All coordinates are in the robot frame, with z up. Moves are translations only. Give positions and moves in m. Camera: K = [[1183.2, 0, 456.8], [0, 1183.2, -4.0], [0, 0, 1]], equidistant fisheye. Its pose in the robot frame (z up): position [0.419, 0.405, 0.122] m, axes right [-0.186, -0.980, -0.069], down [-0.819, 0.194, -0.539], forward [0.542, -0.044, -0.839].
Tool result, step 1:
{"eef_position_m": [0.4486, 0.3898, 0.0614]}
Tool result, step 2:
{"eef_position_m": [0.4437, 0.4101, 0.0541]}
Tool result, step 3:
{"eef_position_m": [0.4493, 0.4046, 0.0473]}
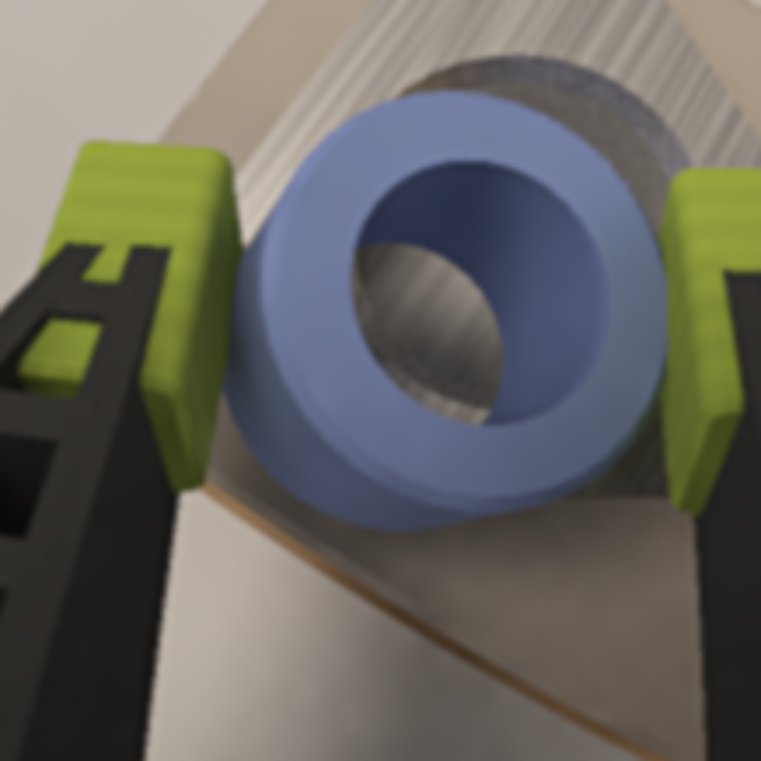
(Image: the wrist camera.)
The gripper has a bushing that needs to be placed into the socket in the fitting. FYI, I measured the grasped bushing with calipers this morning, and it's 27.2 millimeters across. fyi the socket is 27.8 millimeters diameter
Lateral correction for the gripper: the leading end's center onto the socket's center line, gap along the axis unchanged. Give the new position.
[0.4591, 0.3928, 0.0471]
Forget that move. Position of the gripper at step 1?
[0.4486, 0.3898, 0.0614]
